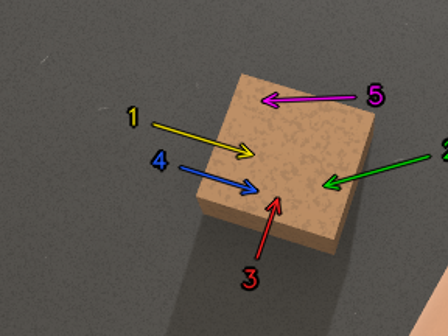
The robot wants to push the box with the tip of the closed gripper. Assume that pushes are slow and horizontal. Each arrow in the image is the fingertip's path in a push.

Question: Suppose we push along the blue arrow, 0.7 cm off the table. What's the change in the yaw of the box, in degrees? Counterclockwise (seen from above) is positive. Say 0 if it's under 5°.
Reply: 9

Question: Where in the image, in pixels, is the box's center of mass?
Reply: [287, 164]

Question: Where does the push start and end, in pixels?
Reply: From [180, 167] to [255, 190]
